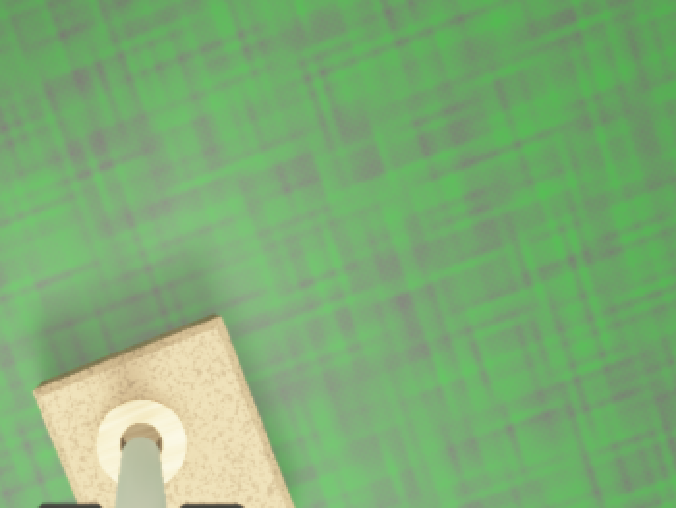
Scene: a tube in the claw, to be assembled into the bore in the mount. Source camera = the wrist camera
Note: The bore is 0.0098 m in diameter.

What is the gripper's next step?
It's lined up and straight, so slide it straight in.
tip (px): [140, 457]
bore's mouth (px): [141, 444]
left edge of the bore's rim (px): [119, 444]
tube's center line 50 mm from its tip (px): [140, 501]
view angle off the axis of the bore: 7.2°
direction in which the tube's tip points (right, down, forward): [0.03, -0.15, 0.99]

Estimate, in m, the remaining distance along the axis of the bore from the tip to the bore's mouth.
Hard to tell when looking along the axis: about 0.000 to 0.026 m. A look from the side would settle it.
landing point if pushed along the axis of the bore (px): [140, 445]
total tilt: 0.4°
